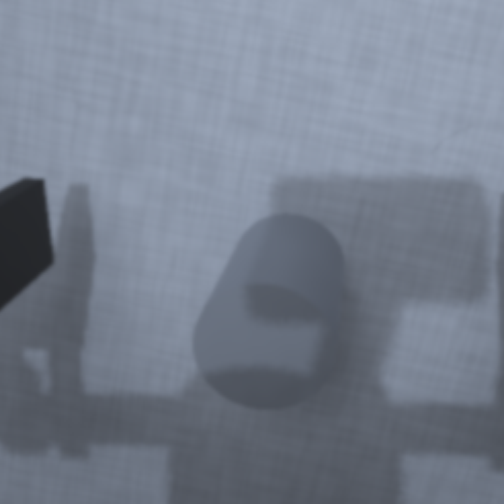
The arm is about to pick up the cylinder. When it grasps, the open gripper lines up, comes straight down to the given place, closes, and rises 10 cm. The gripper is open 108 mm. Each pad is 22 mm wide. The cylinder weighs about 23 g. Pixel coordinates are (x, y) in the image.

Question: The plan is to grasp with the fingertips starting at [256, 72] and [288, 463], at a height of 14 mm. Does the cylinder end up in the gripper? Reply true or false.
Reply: true
